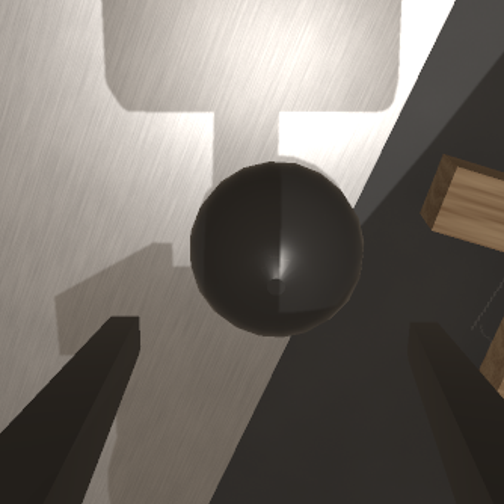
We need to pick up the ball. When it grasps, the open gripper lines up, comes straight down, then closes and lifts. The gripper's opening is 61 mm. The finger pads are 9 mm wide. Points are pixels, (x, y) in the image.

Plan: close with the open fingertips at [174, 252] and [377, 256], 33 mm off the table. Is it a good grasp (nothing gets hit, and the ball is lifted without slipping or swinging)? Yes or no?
Yes
